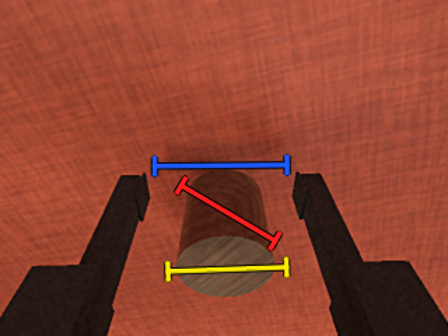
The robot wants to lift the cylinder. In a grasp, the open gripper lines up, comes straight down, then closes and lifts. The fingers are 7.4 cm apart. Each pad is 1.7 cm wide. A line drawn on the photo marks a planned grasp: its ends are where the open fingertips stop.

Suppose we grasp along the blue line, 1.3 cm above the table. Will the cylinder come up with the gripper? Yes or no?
No
